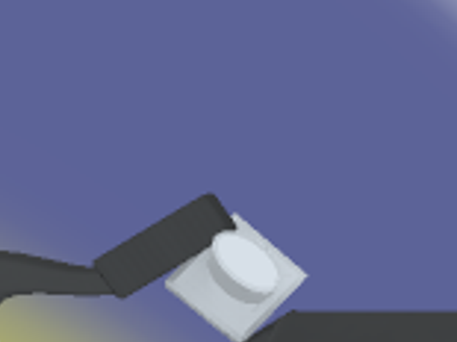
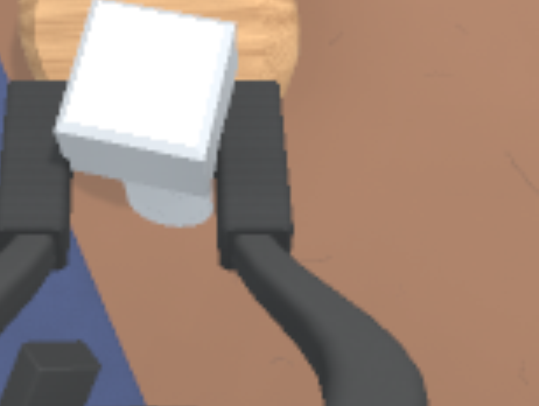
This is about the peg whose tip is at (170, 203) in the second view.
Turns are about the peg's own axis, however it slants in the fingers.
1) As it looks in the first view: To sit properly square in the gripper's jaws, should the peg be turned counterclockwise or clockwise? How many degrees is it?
14° clockwise
